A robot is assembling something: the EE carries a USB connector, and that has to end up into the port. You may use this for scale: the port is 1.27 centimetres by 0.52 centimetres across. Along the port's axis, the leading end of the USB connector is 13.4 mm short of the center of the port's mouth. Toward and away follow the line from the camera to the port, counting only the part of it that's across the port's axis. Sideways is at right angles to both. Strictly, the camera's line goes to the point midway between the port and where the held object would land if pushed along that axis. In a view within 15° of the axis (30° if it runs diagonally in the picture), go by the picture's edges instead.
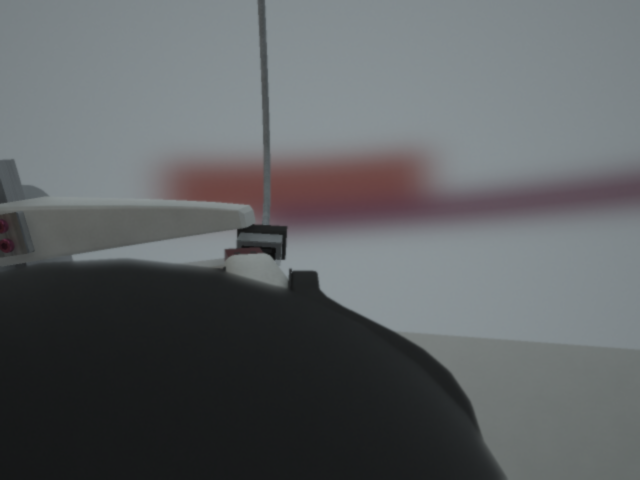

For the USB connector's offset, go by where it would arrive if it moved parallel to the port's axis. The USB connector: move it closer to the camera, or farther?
Farther
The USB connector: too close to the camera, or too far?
Too close
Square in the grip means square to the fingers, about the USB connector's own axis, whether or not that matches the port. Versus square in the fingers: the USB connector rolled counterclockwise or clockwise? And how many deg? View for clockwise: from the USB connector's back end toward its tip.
0°
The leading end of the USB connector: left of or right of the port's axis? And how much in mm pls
Left, 5.2 mm
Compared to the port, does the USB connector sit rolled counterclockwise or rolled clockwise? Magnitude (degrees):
Counterclockwise, 1°
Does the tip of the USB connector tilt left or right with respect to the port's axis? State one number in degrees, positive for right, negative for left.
-17
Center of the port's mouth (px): (258, 253)
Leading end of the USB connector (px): (242, 254)
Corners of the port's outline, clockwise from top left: (241, 245), (276, 247), (275, 261), (241, 259)
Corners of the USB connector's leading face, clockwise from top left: (224, 248), (259, 247), (259, 259), (224, 261)
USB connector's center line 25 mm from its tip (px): (257, 279)
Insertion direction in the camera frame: [-0.05, -0.24, 0.97]
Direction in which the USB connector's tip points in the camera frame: [-0.34, -0.27, 0.90]
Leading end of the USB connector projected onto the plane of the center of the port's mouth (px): (246, 244)
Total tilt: 17°
